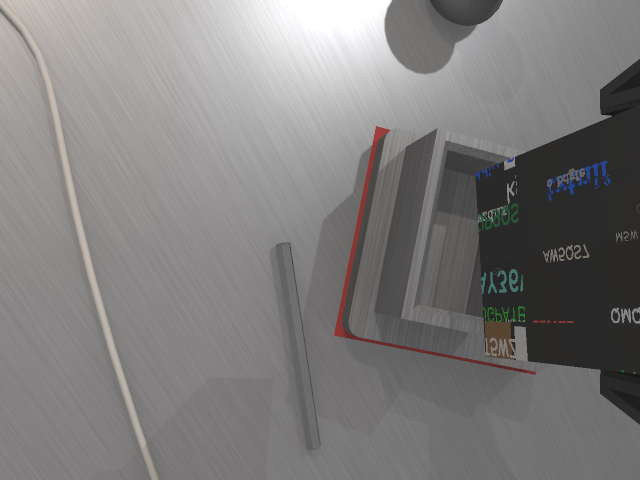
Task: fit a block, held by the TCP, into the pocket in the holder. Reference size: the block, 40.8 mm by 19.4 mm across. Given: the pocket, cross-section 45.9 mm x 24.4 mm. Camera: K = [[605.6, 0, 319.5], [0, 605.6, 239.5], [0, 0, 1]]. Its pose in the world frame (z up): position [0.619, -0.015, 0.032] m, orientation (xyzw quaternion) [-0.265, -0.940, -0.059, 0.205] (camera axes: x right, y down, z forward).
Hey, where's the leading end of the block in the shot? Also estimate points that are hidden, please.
(517, 263)

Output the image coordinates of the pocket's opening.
(474, 234)

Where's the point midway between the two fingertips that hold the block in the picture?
(636, 241)

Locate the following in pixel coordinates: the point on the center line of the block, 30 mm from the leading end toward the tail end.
(617, 249)

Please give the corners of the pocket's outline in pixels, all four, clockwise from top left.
(450, 148), (526, 168), (499, 321), (420, 304)

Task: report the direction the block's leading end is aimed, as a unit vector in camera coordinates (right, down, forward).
[-0.29, 0.12, 0.95]

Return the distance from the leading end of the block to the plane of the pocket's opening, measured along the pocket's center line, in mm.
36.6 mm

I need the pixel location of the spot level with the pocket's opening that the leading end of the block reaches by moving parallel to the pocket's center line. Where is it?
(451, 264)

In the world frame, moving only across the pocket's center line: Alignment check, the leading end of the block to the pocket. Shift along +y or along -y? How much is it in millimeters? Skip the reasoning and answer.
-y, 3.5 mm

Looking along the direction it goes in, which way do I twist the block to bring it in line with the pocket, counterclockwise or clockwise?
Twist it 12° clockwise.

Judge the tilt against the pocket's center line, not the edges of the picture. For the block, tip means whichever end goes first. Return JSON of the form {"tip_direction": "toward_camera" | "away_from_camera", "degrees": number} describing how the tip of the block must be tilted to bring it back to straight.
{"tip_direction": "away_from_camera", "degrees": 6}

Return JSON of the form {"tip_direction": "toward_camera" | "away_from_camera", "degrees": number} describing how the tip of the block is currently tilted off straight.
{"tip_direction": "toward_camera", "degrees": 6}

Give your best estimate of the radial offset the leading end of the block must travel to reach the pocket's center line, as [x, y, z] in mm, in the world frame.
[-10.7, -3.5, 1.3]

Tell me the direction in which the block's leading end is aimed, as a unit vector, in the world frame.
[-0.05, 0.17, -0.98]

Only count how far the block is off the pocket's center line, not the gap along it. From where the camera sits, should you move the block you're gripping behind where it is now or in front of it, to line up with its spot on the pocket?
Behind

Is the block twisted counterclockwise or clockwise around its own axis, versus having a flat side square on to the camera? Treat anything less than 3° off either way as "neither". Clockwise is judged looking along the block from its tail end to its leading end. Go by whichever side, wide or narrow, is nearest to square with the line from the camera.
clockwise

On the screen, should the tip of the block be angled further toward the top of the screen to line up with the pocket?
Yes

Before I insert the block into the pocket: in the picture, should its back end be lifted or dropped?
Dropped

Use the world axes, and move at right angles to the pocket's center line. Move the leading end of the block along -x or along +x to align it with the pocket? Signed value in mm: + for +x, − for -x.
-10.7

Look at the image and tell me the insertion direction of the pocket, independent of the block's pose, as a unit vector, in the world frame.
[-0.17, 0.16, -0.97]
